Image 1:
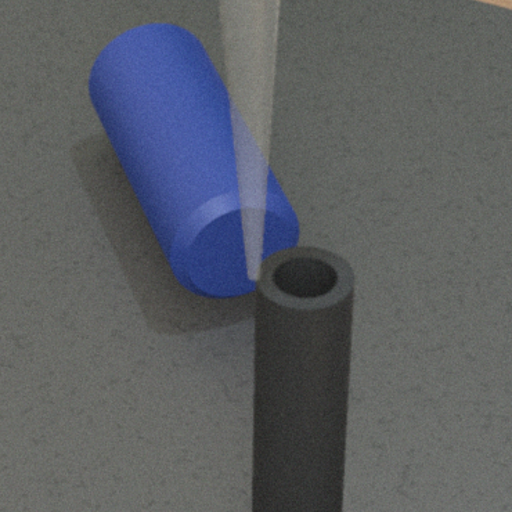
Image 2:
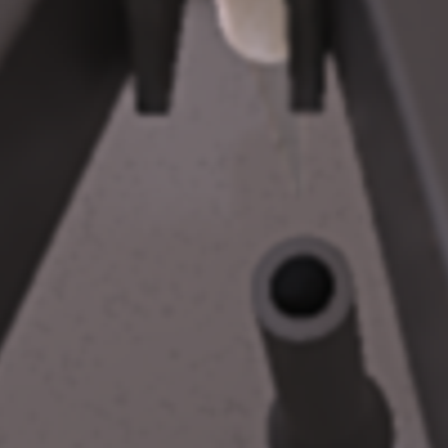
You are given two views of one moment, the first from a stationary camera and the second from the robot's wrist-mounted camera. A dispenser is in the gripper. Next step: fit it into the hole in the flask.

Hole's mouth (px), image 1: (305, 277)
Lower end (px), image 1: (254, 276)
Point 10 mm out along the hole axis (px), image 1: (308, 199)
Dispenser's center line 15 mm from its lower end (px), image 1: (252, 157)
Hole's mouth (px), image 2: (302, 286)
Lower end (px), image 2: (300, 193)
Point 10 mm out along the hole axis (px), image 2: (295, 253)
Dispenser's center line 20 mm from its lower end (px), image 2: (286, 107)
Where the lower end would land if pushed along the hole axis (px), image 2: (303, 209)
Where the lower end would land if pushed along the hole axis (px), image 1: (253, 312)
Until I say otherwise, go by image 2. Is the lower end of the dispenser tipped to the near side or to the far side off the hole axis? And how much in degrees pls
2 deg to the near side
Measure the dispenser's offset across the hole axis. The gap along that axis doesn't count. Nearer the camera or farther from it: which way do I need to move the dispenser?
Nearer the camera.
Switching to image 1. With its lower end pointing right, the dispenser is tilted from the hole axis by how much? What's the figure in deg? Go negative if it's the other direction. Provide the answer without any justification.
1
